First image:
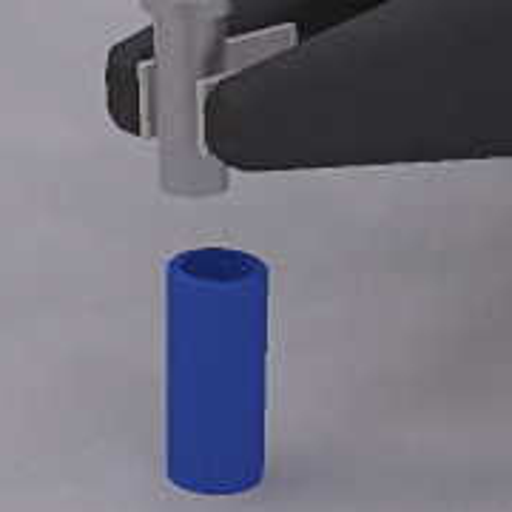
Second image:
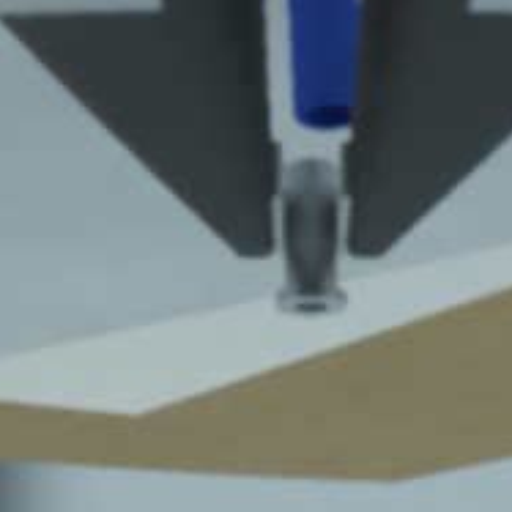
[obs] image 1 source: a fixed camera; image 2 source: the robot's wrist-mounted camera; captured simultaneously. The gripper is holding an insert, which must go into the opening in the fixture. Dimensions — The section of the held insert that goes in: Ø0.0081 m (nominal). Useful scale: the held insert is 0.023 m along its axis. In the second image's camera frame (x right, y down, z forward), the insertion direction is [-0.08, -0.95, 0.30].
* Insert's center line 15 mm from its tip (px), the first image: [190, 56]
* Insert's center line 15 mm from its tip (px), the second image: [310, 259]

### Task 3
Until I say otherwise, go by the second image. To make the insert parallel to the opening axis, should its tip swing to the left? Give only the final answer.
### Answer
Yes

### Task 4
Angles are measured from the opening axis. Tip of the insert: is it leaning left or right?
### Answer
Right.
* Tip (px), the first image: [194, 185]
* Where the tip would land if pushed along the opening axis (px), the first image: [193, 257]
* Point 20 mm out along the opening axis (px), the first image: [220, 99]
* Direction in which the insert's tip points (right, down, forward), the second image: [-0.03, -0.95, 0.31]
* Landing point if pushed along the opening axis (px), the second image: [307, 118]

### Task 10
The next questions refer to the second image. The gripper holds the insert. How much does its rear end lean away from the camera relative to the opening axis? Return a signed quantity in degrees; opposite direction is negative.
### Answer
0
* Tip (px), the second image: [310, 168]
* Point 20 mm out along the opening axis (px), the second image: [338, 233]
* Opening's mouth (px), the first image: [217, 266]
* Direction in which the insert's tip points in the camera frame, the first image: [-0.05, 0.85, 0.53]
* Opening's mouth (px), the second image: [330, 116]

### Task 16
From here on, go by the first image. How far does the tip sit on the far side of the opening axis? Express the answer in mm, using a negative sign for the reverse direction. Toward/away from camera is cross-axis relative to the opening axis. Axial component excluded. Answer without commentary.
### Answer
2

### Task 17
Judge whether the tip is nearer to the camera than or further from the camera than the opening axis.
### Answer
Further
